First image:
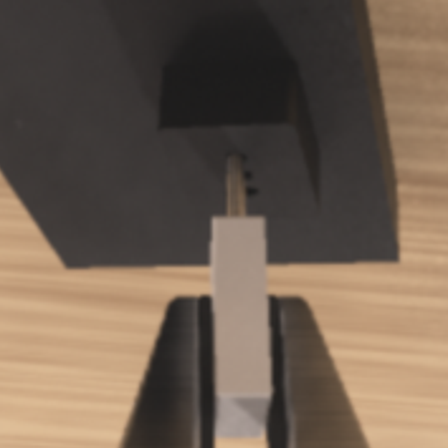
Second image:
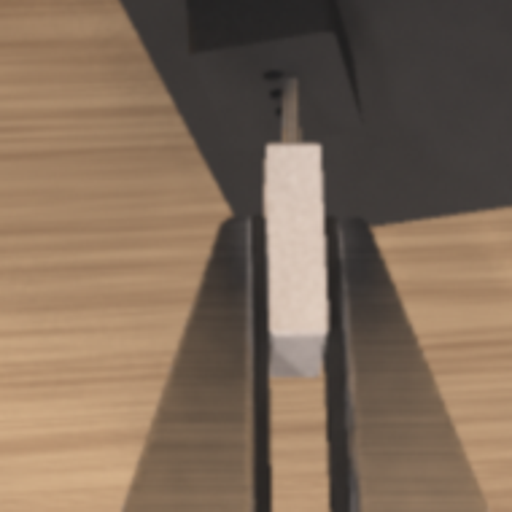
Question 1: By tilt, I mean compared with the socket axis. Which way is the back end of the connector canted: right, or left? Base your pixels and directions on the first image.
It's canted right.

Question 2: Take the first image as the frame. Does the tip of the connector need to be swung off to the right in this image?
Yes.

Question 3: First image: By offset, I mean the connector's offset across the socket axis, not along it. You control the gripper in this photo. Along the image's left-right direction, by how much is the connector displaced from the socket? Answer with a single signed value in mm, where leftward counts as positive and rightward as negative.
+1 mm

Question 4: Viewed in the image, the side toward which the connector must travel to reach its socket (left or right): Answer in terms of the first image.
Right

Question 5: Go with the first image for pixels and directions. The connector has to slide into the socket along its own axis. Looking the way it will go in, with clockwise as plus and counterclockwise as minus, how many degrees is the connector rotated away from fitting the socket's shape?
+12°

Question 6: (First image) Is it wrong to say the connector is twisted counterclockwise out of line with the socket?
Yes

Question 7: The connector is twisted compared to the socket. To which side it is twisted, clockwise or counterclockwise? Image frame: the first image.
Clockwise
